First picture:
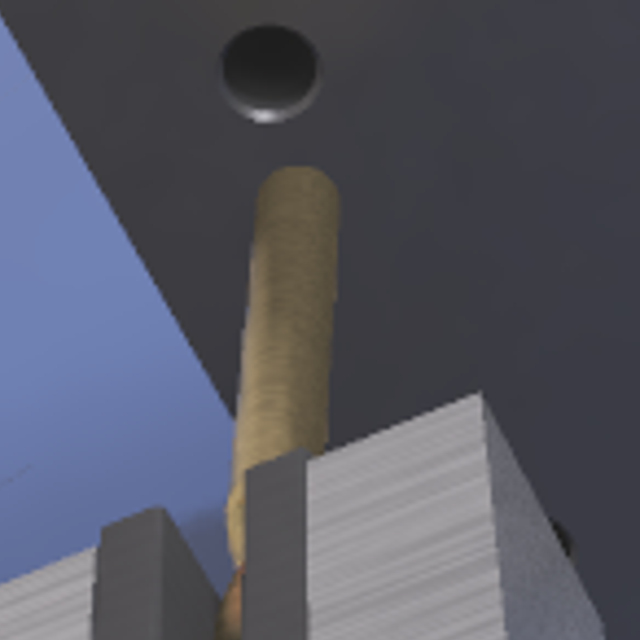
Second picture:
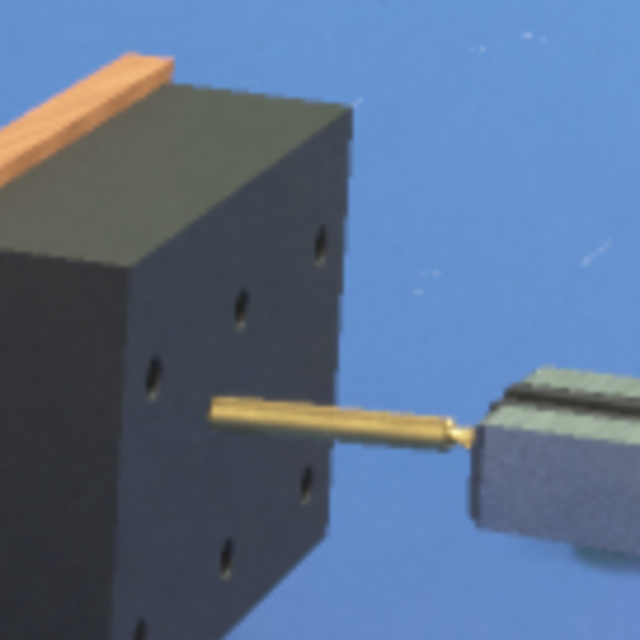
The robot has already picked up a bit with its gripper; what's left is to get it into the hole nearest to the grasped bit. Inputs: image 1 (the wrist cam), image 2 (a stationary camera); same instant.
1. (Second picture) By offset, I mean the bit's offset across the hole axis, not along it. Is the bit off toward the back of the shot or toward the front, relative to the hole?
Toward the back
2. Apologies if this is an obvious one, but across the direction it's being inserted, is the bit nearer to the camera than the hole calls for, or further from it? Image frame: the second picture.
further
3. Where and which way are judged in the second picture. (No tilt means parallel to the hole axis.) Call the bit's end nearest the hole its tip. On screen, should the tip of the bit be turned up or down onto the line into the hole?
up
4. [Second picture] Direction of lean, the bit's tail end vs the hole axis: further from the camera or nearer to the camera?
nearer
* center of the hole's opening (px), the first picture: [269, 73]
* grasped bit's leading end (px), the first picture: [298, 199]
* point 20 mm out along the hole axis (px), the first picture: [269, 328]
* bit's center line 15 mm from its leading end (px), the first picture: [283, 386]
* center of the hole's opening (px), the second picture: [153, 378]
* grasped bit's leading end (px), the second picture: [212, 413]
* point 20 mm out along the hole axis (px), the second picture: [353, 405]
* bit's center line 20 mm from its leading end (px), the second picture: [411, 431]
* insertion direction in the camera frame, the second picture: [-0.97, -0.11, 0.21]
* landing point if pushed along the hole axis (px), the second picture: [152, 404]
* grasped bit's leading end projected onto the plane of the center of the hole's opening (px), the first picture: [298, 125]
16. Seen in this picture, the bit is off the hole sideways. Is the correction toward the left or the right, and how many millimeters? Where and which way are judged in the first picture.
Toward the left, 1 mm
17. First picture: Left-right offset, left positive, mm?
-1 mm
